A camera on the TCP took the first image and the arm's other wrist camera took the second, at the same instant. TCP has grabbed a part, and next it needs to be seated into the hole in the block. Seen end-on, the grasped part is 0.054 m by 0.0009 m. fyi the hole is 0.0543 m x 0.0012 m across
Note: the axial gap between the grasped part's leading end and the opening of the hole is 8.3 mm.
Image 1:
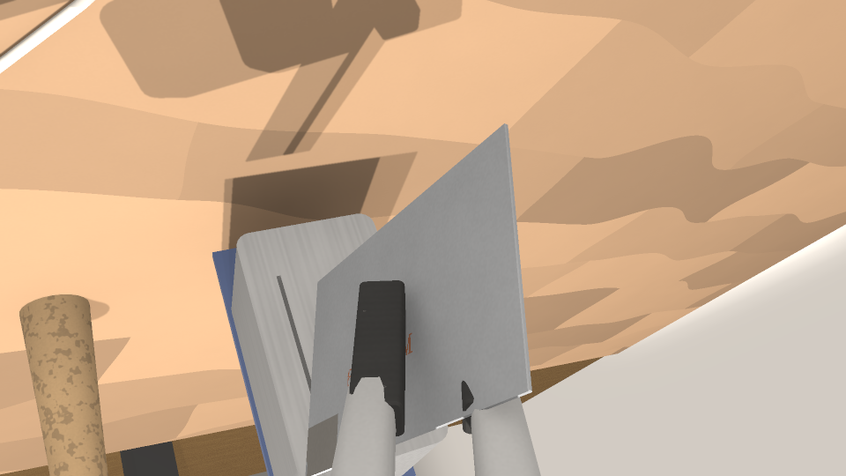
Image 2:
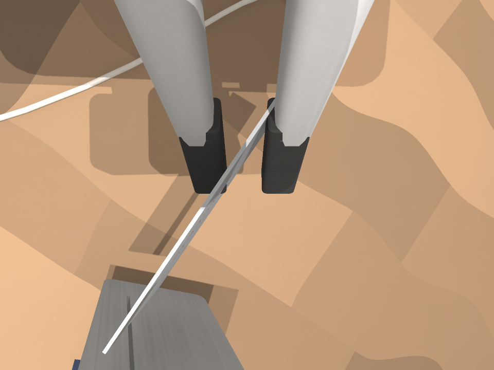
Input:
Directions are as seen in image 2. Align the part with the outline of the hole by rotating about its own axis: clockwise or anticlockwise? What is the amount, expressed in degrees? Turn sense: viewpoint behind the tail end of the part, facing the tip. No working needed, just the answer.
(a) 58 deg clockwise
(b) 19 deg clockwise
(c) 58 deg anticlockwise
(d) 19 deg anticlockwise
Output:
d
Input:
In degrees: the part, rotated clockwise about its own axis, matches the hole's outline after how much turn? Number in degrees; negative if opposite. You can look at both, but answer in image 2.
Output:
-19
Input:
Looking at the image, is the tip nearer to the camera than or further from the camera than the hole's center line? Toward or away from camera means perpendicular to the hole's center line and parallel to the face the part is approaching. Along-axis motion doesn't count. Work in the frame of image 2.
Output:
Nearer
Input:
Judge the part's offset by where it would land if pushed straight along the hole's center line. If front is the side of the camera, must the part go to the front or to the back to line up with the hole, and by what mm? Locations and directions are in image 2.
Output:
To the back, 6.9 mm.
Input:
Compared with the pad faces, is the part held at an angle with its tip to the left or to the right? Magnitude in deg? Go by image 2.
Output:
Left, 34 deg
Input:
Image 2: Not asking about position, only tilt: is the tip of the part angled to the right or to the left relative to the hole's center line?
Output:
Left
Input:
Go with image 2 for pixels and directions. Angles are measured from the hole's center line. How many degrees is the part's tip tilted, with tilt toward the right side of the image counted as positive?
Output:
-17°
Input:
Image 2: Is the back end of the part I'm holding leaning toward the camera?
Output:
Yes.
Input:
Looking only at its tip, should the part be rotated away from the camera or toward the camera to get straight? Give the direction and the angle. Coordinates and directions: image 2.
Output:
Toward the camera, 4°
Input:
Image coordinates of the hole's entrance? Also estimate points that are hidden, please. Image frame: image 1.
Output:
(303, 360)
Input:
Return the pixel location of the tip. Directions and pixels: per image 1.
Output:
(313, 373)
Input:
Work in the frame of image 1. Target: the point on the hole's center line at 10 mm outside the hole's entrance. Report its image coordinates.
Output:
(307, 347)
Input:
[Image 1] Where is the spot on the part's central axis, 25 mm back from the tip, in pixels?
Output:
(356, 345)
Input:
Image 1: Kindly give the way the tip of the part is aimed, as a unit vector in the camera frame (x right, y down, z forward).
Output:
[-0.54, 0.41, 0.73]
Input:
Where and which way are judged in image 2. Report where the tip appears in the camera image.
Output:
(137, 311)
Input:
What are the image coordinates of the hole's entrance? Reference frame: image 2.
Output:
(129, 327)
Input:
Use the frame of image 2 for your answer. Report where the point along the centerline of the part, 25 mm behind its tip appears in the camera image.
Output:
(183, 244)
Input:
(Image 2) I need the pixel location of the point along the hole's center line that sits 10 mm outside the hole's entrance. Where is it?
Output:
(138, 297)
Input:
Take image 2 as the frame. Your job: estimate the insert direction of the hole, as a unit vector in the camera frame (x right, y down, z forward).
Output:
[-0.29, 0.96, 0.01]
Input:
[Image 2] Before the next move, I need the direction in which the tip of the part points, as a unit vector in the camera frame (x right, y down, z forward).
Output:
[-0.56, 0.83, 0.03]
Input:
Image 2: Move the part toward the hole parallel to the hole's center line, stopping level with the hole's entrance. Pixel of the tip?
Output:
(129, 338)
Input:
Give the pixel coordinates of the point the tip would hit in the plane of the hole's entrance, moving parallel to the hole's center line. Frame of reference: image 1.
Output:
(309, 383)
